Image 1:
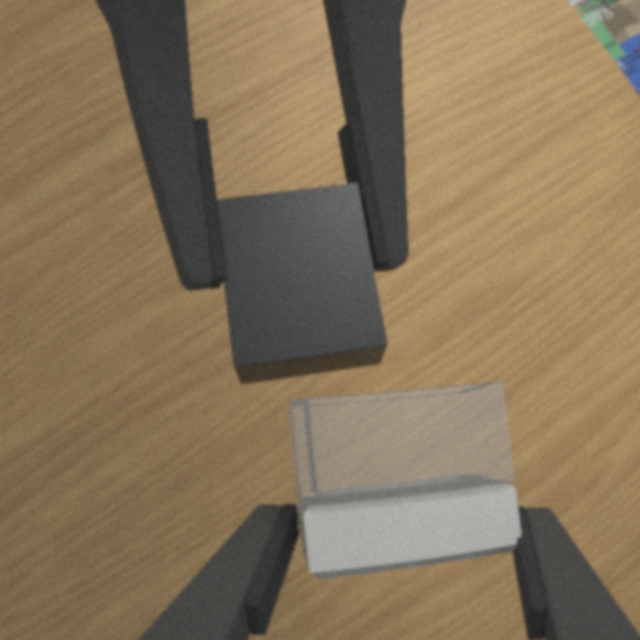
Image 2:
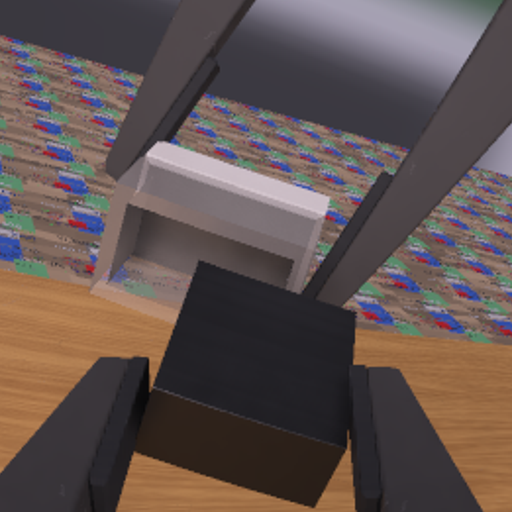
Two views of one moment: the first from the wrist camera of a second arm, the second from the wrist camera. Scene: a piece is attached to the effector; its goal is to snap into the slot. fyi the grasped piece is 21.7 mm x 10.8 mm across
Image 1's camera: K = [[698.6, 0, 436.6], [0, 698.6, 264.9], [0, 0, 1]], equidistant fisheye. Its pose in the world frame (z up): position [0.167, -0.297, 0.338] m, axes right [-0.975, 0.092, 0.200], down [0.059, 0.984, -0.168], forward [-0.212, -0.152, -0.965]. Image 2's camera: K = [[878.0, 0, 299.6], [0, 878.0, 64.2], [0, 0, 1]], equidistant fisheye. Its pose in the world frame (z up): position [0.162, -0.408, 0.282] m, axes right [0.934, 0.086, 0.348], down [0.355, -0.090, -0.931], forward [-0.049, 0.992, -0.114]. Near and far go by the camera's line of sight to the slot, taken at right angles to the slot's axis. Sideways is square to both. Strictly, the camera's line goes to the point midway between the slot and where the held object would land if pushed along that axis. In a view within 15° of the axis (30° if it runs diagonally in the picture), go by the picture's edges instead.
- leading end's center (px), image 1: [311, 366]
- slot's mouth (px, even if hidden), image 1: [389, 396]
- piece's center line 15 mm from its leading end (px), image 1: [296, 270]
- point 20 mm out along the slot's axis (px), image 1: [376, 263]
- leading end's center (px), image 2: [265, 317]
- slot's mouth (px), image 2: [197, 273]
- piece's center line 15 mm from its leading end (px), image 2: [250, 388]
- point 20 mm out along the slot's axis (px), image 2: [160, 339]
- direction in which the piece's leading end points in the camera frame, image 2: [0.09, -0.33, 0.94]
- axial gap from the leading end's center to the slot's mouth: 5.3 mm
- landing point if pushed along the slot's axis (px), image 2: [271, 300]
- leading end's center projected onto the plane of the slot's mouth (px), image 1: [314, 402]

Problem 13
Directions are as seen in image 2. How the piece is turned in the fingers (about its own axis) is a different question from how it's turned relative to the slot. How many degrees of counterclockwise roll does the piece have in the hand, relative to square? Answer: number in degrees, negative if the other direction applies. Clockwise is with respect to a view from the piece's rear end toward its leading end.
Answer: -17.1

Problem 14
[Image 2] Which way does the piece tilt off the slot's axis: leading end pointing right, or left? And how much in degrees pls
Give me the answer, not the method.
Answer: 4.8° left

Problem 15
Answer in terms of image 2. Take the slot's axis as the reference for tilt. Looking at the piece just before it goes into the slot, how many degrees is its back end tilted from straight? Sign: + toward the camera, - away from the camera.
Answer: -7.7°
